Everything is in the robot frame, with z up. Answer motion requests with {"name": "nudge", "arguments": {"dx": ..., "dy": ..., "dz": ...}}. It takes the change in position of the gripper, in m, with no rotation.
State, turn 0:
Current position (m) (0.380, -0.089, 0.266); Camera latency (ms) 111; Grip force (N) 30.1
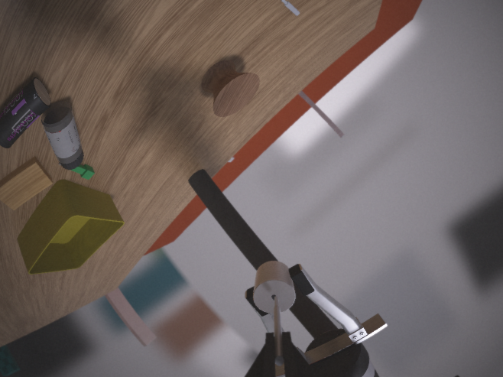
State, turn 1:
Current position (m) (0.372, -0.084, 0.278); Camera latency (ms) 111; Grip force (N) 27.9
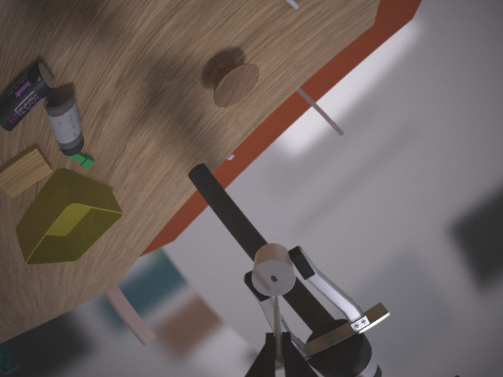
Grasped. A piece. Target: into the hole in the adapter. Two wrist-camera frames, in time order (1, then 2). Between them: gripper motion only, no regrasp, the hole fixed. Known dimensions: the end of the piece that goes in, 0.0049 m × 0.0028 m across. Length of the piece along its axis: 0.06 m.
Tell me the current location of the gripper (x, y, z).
(0.372, -0.084, 0.278)
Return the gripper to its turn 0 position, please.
{"name": "nudge", "arguments": {"dx": 0.008, "dy": -0.005, "dz": -0.012}}
